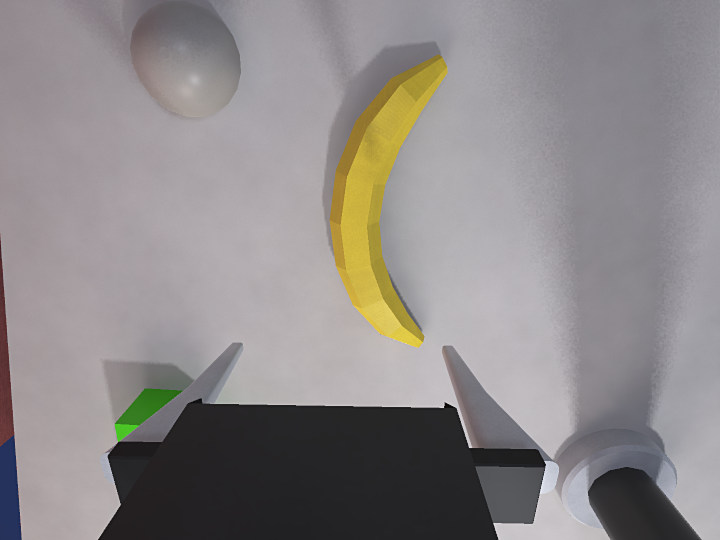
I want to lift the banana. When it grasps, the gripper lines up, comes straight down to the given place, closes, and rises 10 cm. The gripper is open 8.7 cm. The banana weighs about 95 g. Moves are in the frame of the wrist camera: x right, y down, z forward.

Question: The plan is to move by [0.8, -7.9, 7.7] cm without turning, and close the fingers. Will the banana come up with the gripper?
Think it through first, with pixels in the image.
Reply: Open fingertips: [291, 198] and [428, 200]
Their height above the table: 0.8 cm
Way in: clear.
The fingers overlap it by 1.9 cm from their tips.
Width at the pads: 3.1 cm
Once gripped, the pads press on it about 10° from head-on.
Weight: about 95 g
Center of mass: [373, 220], 1.6 cm horizontally from the middle of where it's gripped
The pads can hold that.
Answer: Yes

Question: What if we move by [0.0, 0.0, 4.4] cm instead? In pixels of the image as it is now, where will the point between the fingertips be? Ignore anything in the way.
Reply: [345, 332]

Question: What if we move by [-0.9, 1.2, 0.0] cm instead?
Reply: [321, 375]

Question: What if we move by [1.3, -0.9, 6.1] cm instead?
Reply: [368, 311]

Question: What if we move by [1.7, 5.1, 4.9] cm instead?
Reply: [375, 421]
